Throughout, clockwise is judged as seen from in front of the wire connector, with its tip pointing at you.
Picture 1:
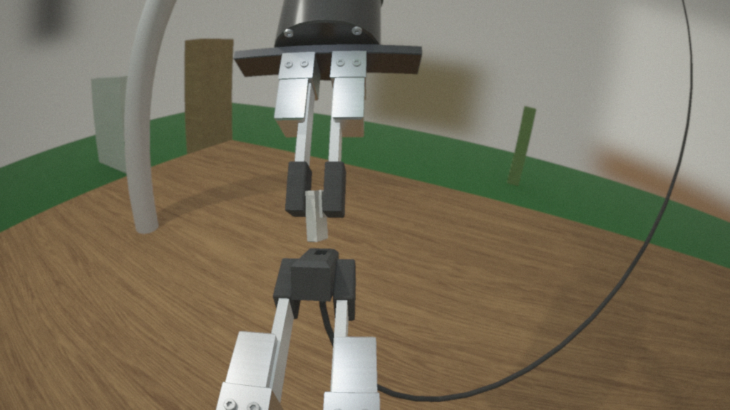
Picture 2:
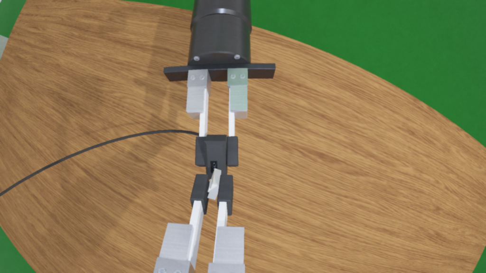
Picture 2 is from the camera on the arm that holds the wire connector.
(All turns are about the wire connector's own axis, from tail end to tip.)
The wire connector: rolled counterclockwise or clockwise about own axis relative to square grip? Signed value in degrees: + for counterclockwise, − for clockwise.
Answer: 20
